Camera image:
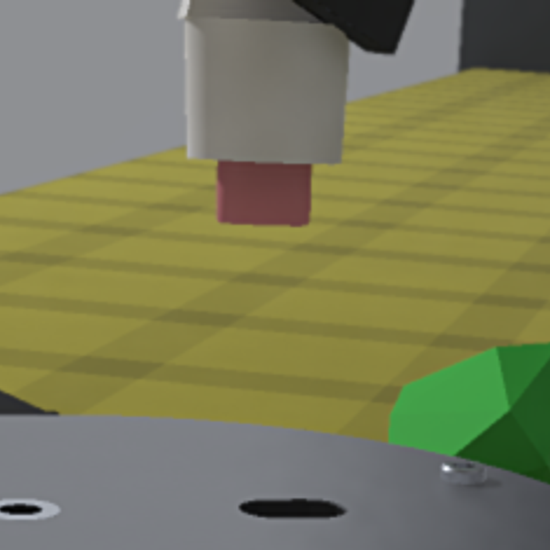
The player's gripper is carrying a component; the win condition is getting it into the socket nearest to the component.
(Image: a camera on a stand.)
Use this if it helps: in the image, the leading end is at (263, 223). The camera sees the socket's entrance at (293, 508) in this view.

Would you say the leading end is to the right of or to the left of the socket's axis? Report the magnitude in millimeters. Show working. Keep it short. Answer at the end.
Leading end at (263, 223), socket at (293, 508)
Gap along the axis ≈ 30.2 mm
Pushed straight in, it lands at (252, 499)
Its miss has a component of 40.6 px left
Scale that way ≈ 9.19 px/mm
Offset = 40.6 / 9.19 = 4.4 mm
=> left, 4.4 mm

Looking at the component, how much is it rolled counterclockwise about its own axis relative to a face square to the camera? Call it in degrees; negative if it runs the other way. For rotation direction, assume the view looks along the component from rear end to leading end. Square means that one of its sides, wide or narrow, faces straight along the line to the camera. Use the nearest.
+9

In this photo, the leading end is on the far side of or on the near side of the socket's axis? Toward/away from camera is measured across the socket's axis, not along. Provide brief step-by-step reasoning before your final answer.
Leading end at (263, 223), socket at (293, 508)
Gap along the axis ≈ 30.2 mm
Pushed straight in, it lands at (252, 499)
Its miss has a component of 7.4 px to the far side
Scale that way ≈ 2.37 px/mm
Offset = 7.4 / 2.37 = 3.1 mm
=> far side
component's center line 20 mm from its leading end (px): (268, 28)
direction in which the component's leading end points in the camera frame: [-0.05, 0.98, 0.22]
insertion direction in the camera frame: [-0.06, 0.96, 0.28]
